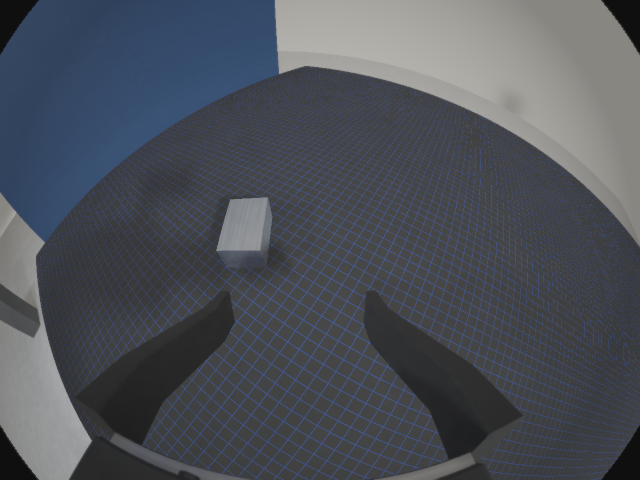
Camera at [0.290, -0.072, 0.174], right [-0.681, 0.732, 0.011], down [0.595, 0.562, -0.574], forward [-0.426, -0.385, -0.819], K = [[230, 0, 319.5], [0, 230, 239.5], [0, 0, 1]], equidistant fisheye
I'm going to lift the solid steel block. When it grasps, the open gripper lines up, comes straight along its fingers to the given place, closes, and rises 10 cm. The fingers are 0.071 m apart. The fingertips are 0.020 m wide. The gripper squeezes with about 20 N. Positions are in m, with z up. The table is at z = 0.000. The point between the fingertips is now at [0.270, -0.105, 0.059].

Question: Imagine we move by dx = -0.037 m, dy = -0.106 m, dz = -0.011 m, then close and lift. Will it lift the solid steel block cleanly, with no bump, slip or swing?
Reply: No.

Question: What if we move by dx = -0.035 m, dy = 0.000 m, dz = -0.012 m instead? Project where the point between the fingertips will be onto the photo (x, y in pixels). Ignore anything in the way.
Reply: [339, 276]

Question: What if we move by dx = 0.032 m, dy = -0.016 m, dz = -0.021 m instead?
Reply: [243, 336]

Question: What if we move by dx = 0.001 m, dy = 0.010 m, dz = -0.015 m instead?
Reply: [309, 329]

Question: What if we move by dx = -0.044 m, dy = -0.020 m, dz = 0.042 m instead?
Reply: [327, 187]

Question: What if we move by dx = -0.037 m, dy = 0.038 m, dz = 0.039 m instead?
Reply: [424, 272]

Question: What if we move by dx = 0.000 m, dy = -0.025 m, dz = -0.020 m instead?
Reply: [271, 292]

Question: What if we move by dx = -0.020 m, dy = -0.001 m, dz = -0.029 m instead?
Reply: [320, 300]
